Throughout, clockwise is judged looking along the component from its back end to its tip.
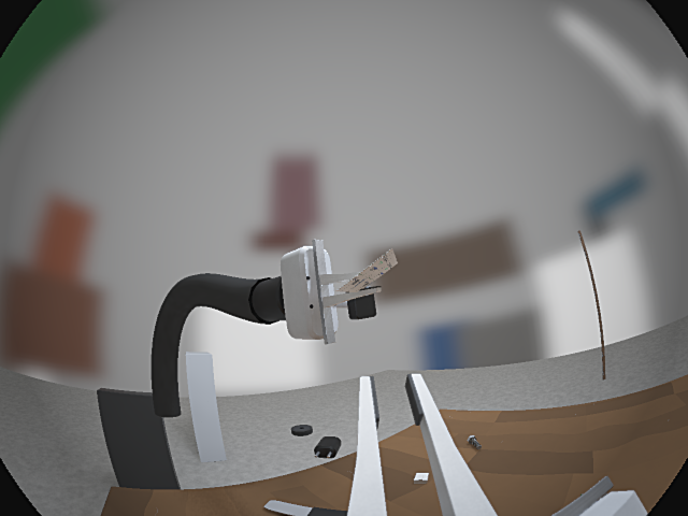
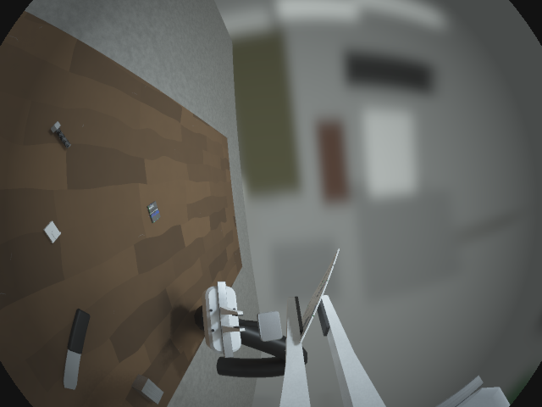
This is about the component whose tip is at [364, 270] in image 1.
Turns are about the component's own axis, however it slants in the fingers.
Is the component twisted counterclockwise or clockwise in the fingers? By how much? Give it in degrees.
Clockwise, 28°
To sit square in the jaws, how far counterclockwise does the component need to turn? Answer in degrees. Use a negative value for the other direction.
+28
